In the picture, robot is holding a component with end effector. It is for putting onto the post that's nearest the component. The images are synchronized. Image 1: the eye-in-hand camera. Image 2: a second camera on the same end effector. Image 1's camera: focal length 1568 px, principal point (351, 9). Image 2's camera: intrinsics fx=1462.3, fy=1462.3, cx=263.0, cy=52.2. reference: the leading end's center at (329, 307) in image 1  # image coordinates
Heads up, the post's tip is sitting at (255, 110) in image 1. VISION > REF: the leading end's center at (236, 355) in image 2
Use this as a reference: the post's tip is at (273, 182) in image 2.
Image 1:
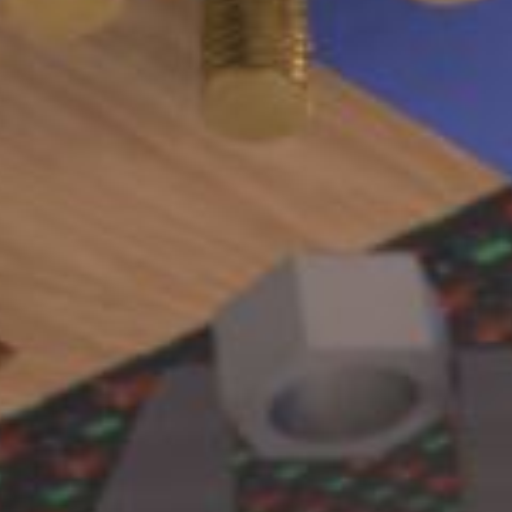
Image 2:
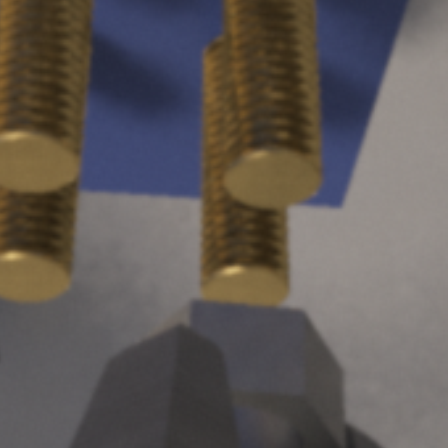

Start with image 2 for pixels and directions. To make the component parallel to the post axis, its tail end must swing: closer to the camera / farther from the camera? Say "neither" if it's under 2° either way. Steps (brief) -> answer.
If it were straight, the component would be seen about 62° from end-on
It's seen about 56° from end-on
Its tail end leans 62 - 56 = 6° closer to the camera, so its leading end points farther from the camera
=> farther

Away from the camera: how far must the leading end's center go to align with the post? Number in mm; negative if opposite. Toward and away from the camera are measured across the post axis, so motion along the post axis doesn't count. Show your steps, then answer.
Image 2: leading end at (236, 355), post at (273, 182)
Image 1: leading end at (329, 307), post at (255, 110)
Let g be the gap along the axis, d the offset away from image 2's camera, and s the offset to the right in image 2
s ≈ -2.1 mm
In image 2 it looks 8.7 mm out along the axis: 0.82 g + 0.57 d + 0.01 s = 8.7
In image 1 it looks 9.2 mm out along the axis: 0.76 g - 0.36 d + 0.54 s = 9.2
Solving: g = 12.4 mm, d = -2.5 mm
=> 2.5

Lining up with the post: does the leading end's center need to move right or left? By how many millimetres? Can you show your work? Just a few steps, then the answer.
Leading end at (236, 355), post at (273, 182)
Gap along the axis ≈ 12.4 mm
Pushed straight on, it lands at (235, 157)
Its miss has a component of 37.2 px left
Scale that way ≈ 17.49 px/mm
Offset = 37.2 / 17.49 = 2.1 mm
=> right, 2.1 mm
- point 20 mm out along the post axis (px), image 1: (260, 462)
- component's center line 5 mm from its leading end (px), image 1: (344, 403)
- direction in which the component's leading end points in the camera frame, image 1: [-0.15, -0.73, 0.67]
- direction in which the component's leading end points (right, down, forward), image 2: [0.02, -0.70, 0.71]
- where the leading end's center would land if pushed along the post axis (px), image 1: (319, 104)

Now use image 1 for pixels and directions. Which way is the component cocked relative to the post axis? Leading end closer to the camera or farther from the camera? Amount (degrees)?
closer, 2°

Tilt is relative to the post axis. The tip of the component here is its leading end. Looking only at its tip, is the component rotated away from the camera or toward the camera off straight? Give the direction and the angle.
Toward the camera, 2°
